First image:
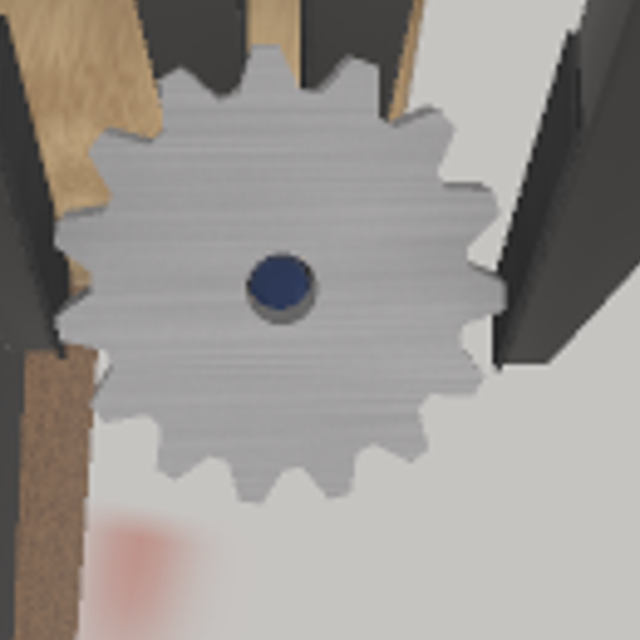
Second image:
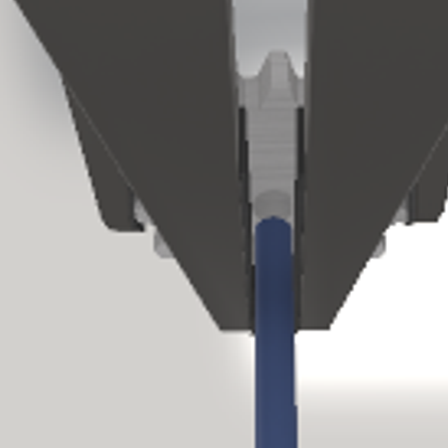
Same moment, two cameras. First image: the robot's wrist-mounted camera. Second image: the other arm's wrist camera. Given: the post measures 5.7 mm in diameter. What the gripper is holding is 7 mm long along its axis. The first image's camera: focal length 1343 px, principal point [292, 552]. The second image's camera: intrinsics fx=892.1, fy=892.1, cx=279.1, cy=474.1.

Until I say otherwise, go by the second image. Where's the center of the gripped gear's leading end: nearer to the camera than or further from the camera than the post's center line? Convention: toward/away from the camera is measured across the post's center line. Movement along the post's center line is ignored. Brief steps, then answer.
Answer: Leading end at [273, 206], post at [273, 223]
Gap along the axis ≈ 1.8 mm
Pushed straight on, it lands at [274, 216]
Its miss has a component of 7.4 px nearer to the camera
Scale that way ≈ 4.51 px/mm
Offset = 7.4 / 4.51 = 1.6 mm
=> Nearer
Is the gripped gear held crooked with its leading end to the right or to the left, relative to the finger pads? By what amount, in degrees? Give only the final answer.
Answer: Right, 3°
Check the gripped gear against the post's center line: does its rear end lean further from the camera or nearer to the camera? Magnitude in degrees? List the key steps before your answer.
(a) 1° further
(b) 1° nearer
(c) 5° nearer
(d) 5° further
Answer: Leading end at [273, 206]
10 mm back along its center line: [271, 159]
If it were straight, that would be at [273, 155]
The difference has a component of 3.6 px further from the camera
At about 4.78 px/mm, that's 3.6 / 4.78 = 0.8 mm
Its rear end leans asin(0.8 / 10) = 5° that way, so its leading end points nearer to the camera
=> d
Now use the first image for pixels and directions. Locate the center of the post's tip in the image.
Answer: [280, 290]
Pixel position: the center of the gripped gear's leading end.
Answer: [278, 275]
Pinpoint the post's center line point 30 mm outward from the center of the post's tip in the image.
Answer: [285, 335]
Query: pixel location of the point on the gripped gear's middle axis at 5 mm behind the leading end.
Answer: [280, 285]
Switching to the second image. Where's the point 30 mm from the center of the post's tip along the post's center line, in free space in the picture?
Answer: [270, 78]
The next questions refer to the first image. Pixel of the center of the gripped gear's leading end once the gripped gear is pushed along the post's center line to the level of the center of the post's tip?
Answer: [278, 273]
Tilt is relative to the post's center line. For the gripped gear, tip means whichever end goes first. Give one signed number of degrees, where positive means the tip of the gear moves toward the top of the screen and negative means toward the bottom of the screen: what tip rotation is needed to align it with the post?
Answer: -4
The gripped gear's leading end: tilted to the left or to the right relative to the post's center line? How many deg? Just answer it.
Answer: Left, 2°
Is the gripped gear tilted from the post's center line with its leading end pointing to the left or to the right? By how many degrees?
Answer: Left, 2°
